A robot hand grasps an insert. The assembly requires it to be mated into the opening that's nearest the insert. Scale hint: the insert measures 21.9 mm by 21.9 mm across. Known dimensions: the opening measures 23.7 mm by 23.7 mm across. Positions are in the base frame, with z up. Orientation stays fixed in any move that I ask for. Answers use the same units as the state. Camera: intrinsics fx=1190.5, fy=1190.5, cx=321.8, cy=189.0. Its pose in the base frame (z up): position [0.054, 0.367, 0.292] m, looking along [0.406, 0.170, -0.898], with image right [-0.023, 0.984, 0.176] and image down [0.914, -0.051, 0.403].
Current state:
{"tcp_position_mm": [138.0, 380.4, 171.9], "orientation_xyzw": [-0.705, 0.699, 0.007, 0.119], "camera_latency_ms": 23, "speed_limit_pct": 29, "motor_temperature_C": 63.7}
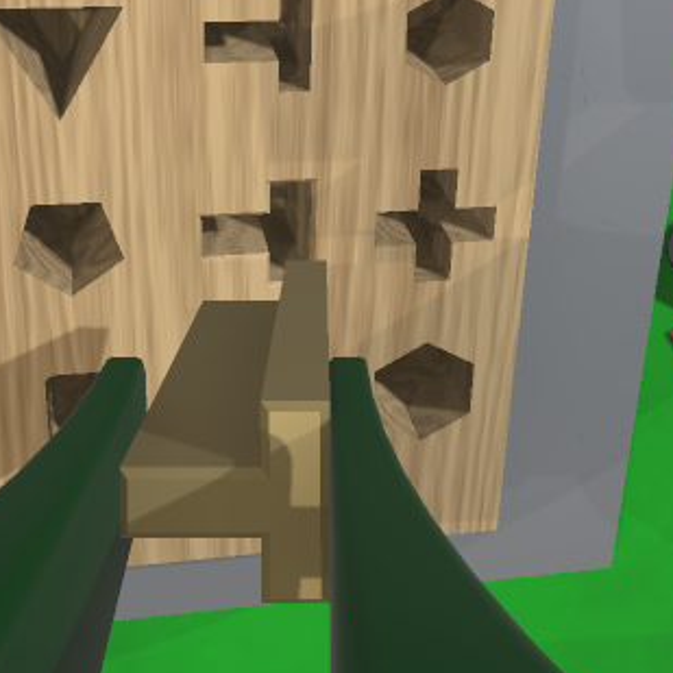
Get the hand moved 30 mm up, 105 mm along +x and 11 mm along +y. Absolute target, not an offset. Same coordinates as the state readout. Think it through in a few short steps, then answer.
Now at [138.0, 380.4, 171.9]
Move by [105.0, 11.0, 30.0]
x: 138.0 + 105.0 = 243.0
y: 380.4 + 11.0 = 391.4
z: 171.9 + 30.0 = 201.9
Final answer: [243.0, 391.4, 201.9]
